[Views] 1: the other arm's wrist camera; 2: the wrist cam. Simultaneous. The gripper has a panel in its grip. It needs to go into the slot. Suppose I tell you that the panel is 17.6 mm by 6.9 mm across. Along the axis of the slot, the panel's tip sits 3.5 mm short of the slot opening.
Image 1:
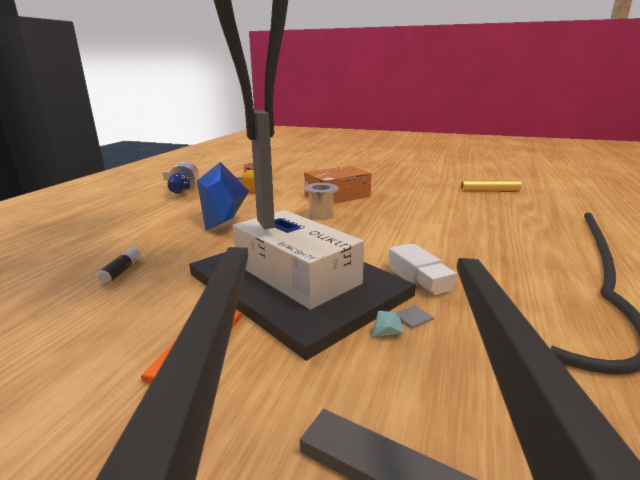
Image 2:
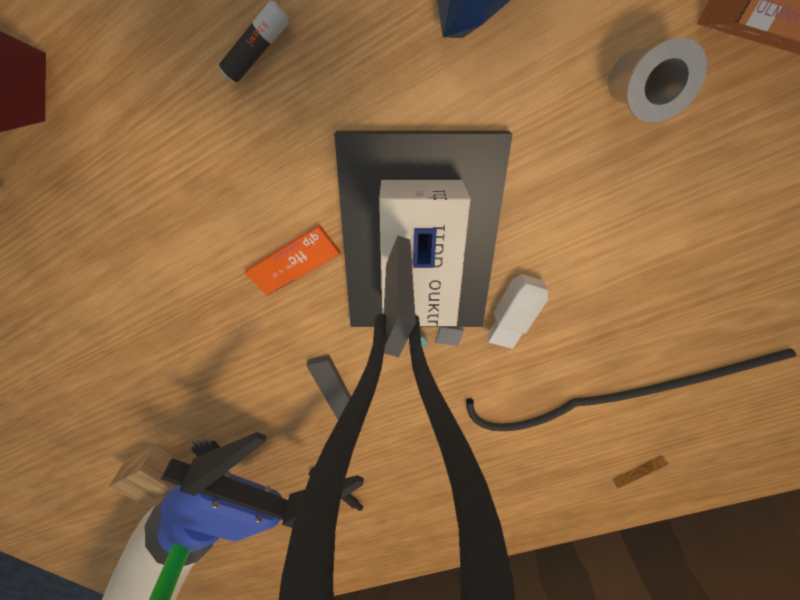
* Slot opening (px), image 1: (283,224)
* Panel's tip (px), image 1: (265,224)
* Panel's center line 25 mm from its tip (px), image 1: (263,186)
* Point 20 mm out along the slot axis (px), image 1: (282,194)
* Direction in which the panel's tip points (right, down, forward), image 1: [0.01, 0.92, 0.40]
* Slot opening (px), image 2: (424,249)
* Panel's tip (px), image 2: (397,252)
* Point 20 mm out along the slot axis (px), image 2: (427,268)
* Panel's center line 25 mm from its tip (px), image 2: (398,277)
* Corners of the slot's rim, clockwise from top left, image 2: (418,233), (432,233), (430,264), (417,264)
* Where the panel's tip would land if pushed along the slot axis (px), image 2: (397,248)
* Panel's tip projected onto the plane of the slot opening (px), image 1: (266,229)

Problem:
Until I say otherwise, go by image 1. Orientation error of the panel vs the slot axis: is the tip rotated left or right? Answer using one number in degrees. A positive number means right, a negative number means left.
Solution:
0

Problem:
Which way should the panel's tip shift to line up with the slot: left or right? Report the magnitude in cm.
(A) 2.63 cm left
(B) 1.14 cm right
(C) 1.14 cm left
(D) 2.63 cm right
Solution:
B

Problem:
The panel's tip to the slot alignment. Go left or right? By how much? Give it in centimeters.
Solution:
1.14 cm right

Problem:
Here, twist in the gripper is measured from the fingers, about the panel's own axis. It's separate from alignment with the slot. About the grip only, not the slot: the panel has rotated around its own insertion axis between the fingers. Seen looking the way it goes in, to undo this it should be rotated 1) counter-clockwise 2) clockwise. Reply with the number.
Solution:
1

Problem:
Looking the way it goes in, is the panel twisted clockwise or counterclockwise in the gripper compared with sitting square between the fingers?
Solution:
It's twisted clockwise in the gripper.

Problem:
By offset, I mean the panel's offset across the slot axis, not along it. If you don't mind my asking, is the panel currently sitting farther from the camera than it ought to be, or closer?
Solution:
closer

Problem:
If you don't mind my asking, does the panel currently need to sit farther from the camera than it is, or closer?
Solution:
farther

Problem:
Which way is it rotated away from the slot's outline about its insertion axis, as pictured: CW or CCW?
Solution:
CW

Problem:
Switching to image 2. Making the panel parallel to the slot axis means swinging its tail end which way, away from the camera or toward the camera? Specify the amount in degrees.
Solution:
0°
